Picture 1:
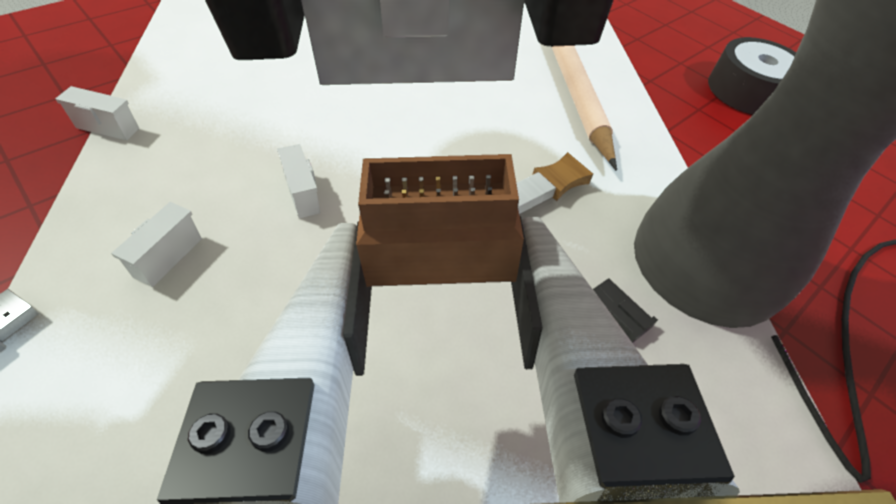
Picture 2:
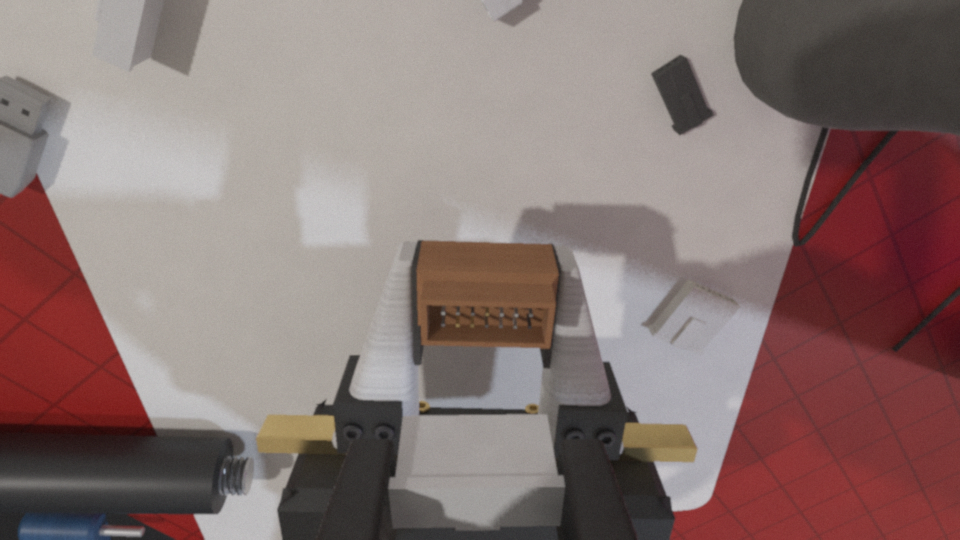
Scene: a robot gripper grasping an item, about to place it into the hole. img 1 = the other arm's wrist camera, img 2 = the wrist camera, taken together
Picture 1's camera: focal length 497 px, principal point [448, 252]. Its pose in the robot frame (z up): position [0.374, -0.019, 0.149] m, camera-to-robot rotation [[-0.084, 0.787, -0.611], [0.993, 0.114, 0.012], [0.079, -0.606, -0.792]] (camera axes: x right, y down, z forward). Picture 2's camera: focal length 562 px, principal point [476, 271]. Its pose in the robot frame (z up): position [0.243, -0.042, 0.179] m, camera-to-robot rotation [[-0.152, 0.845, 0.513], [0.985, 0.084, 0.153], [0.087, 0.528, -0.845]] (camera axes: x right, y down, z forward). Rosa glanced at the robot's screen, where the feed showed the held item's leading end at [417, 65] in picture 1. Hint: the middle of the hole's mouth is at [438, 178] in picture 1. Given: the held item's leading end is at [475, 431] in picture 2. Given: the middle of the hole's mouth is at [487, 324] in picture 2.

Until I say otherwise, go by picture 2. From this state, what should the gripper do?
Shift the item 2 mm to the right and 5 mm nearer to the camera. Then push it straight in.
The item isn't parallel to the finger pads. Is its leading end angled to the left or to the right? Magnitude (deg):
1° left
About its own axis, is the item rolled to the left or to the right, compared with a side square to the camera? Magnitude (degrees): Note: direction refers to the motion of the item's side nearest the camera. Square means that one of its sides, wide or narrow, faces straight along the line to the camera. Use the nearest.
1° right
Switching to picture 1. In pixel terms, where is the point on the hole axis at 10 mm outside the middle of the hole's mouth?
[436, 131]
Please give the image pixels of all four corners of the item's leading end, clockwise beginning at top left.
[326, 49], [504, 46], [513, 82], [320, 86]
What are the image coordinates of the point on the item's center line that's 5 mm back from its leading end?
[415, 27]
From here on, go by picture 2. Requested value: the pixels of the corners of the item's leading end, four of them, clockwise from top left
[403, 414], [546, 413], [543, 448], [406, 449]
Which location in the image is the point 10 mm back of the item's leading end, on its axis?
[476, 480]
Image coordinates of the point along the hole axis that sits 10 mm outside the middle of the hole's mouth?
[487, 356]
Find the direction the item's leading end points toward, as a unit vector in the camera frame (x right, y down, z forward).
[-0.02, -0.51, 0.86]
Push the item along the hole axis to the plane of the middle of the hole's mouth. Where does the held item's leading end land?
[475, 342]
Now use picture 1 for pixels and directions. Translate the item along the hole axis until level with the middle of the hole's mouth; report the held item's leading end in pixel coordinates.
[425, 197]
